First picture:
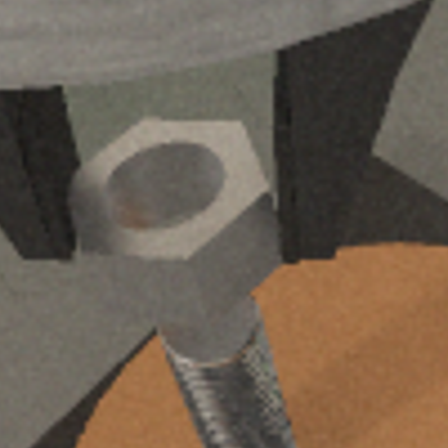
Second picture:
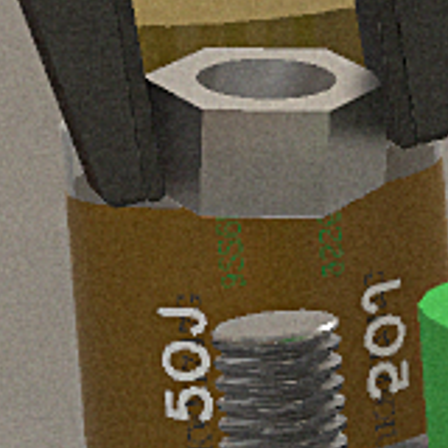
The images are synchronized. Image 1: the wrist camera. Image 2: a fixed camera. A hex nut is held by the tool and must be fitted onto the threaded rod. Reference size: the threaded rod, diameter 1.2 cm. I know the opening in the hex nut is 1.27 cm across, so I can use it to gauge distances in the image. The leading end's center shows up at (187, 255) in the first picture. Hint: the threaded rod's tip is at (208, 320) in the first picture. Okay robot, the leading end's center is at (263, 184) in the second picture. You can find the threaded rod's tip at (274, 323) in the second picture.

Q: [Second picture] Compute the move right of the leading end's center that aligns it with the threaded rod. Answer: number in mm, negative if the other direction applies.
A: 0.1

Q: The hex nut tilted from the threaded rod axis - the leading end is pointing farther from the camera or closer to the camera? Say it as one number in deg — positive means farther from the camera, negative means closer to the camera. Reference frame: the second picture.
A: 9

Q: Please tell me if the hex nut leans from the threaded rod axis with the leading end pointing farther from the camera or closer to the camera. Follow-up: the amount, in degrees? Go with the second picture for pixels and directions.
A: Farther, 9°

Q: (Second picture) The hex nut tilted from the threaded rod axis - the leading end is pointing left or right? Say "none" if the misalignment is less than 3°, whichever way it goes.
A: Left

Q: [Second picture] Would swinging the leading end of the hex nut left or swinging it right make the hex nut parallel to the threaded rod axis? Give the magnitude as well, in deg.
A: Right, 6°
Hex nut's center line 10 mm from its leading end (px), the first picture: (163, 186)
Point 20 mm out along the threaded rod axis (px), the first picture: (174, 215)
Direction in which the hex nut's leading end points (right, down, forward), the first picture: [0.16, 0.73, 0.67]
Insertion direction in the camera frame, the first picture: [0.09, 0.61, 0.79]
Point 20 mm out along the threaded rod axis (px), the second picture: (258, 110)
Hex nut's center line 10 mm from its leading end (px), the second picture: (266, 80)
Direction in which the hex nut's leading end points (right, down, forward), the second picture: [-0.07, 0.98, 0.21]
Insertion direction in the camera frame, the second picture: [0.06, 0.99, 0.08]
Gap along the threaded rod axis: 13.0 mm
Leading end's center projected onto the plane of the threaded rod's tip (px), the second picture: (273, 323)
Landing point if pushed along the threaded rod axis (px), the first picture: (209, 320)
